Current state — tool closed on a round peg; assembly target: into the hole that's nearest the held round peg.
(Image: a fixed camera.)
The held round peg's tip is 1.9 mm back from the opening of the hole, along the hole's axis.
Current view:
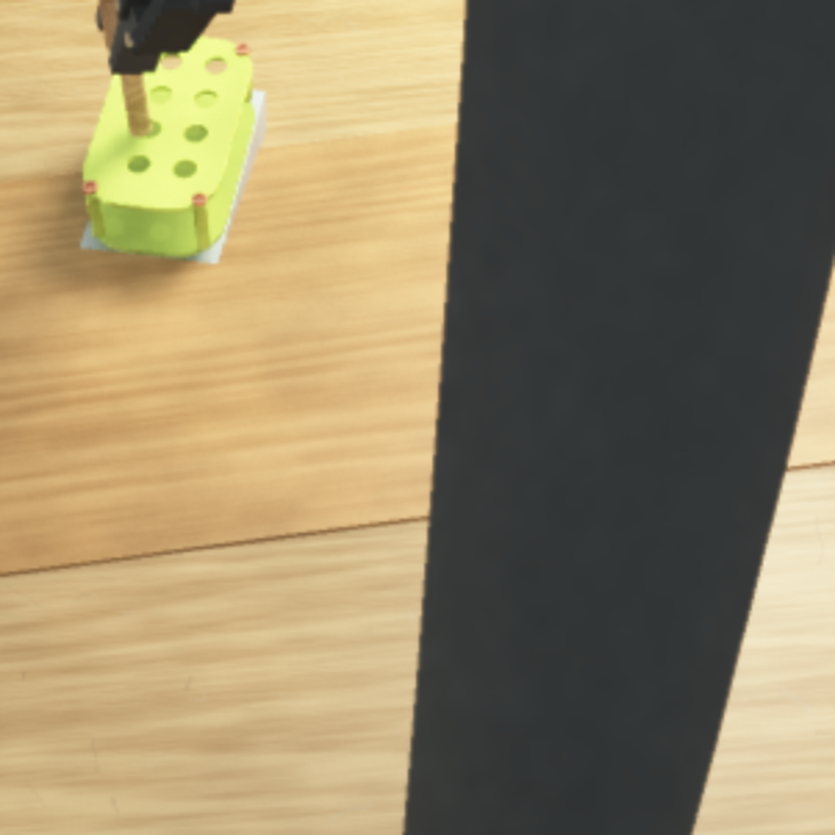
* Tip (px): x=140, y=128
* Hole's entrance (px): x=149, y=129
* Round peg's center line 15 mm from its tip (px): x=135, y=101
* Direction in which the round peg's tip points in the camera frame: [0.14, 0.48, 0.87]
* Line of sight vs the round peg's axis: 39.8°
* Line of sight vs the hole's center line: 43.9°
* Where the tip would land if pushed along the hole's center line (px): x=140, y=132
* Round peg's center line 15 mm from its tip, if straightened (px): x=136, y=98
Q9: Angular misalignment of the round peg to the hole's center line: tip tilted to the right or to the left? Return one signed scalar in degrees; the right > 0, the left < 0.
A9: 0.7
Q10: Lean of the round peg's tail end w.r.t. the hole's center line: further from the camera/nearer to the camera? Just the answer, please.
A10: Nearer
